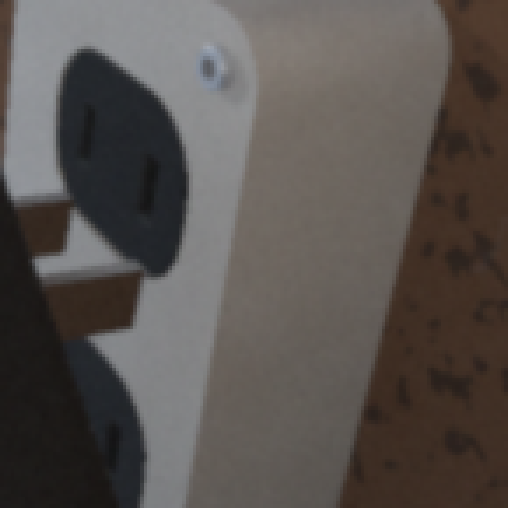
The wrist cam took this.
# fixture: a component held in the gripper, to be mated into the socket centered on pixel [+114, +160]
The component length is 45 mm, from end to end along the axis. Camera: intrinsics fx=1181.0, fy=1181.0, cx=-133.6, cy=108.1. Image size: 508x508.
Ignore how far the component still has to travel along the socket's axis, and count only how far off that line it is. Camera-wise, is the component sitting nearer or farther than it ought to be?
nearer

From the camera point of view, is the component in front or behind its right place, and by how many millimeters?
In front, 13.9 mm

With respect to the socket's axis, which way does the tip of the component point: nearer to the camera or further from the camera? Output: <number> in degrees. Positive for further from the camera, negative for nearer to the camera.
1
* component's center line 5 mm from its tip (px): (54, 263)
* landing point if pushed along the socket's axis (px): (204, 235)

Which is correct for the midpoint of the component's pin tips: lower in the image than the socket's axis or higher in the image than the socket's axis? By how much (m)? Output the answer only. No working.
lower, 0.0091 m
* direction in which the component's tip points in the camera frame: [0.94, -0.10, 0.33]
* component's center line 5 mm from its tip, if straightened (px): (53, 266)
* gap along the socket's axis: 0.0113 m

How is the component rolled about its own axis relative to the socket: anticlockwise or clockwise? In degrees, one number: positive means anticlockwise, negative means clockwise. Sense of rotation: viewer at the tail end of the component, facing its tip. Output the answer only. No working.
0

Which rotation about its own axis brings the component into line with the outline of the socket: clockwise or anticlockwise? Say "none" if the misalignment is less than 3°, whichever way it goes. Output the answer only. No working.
none
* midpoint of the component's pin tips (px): (101, 256)
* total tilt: 3°
